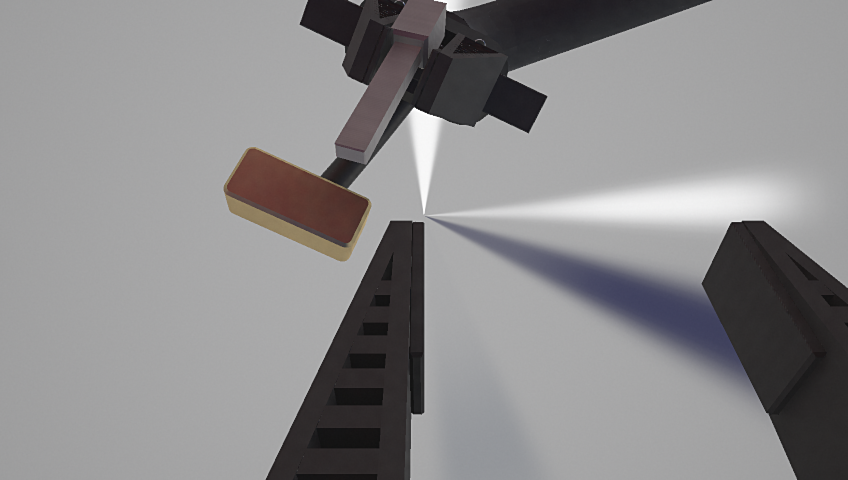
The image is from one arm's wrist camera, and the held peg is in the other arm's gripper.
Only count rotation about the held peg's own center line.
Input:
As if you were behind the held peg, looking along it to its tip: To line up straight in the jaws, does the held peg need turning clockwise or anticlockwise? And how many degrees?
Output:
15 deg anticlockwise
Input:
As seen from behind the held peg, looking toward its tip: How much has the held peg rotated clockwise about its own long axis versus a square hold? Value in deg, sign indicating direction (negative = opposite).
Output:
+15
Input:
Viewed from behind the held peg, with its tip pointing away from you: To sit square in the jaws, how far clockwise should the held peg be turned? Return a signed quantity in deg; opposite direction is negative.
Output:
-15
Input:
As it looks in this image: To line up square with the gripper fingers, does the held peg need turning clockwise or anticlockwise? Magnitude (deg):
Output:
15 deg clockwise
